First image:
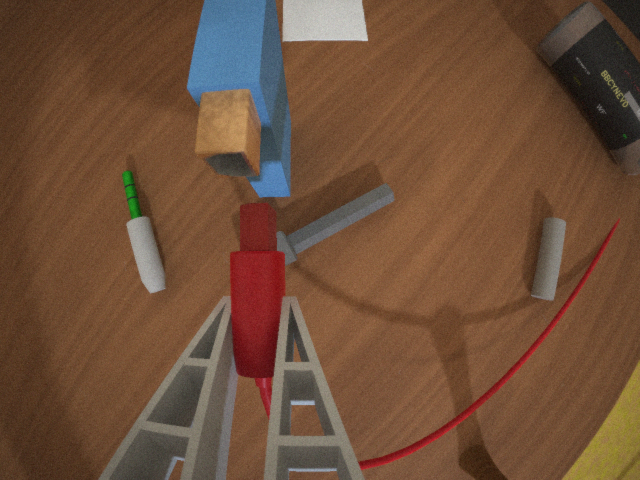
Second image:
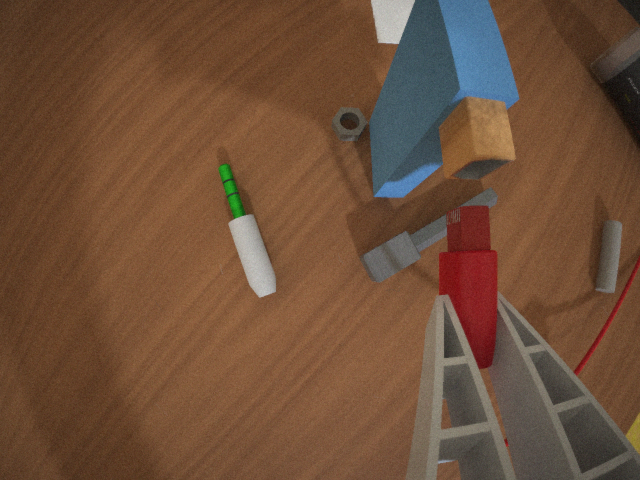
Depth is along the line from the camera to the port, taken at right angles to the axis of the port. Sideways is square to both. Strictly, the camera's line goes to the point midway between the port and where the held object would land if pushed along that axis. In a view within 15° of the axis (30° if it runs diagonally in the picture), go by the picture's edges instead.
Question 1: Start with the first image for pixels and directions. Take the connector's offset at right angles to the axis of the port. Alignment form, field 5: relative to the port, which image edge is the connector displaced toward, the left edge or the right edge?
Right edge

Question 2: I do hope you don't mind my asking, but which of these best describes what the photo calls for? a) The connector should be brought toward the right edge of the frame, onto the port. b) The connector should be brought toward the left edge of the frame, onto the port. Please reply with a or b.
b

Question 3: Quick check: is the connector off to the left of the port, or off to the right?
It's off to the right.

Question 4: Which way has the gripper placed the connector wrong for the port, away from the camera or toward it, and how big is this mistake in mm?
Away from the camera, 16 mm.

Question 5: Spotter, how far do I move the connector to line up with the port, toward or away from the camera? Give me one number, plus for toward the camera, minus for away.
+16 mm

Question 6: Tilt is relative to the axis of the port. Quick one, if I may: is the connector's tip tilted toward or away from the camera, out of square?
Toward
